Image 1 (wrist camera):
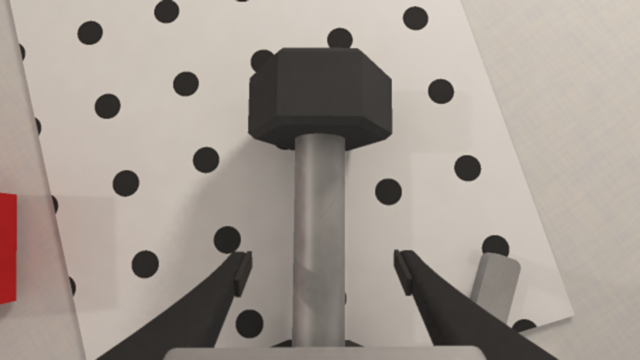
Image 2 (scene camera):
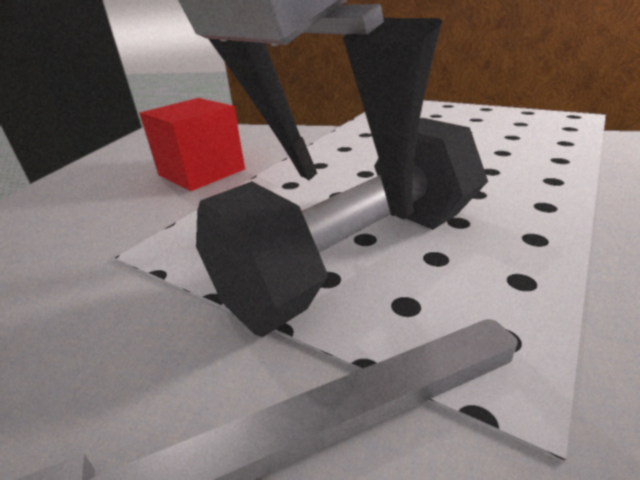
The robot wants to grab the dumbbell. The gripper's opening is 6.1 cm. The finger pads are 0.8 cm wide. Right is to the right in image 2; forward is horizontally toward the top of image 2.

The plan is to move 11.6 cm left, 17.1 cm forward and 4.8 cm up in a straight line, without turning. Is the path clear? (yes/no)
yes
